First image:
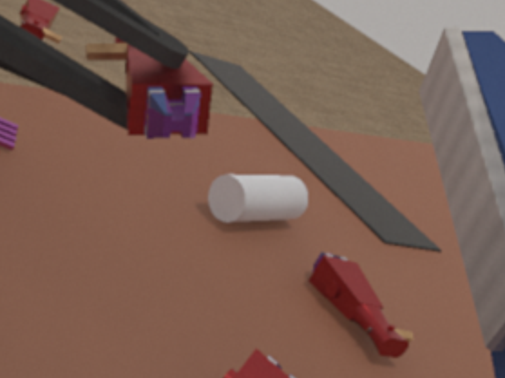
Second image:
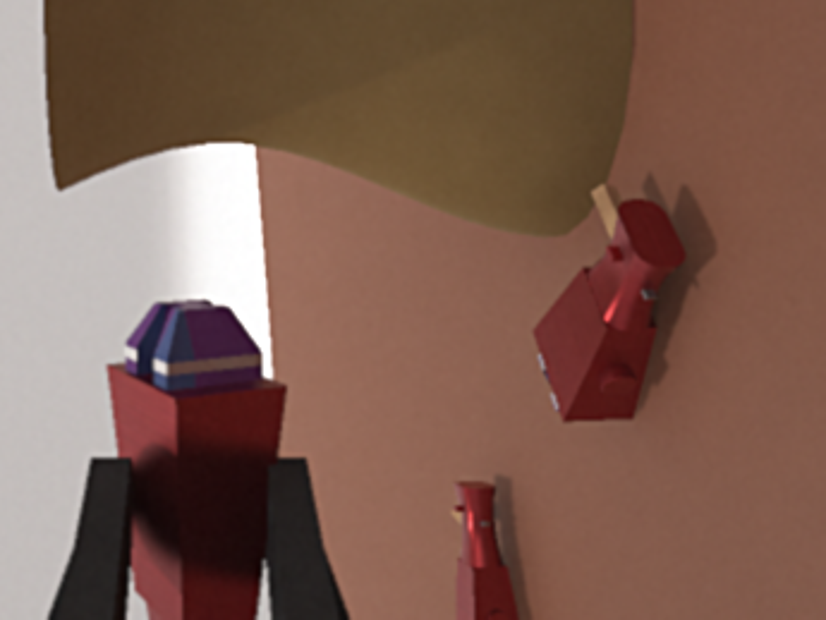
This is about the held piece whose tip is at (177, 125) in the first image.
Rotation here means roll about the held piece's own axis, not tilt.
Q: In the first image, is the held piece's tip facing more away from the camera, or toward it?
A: Toward

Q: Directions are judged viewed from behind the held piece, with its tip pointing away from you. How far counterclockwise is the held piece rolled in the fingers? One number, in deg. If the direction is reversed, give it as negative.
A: -26
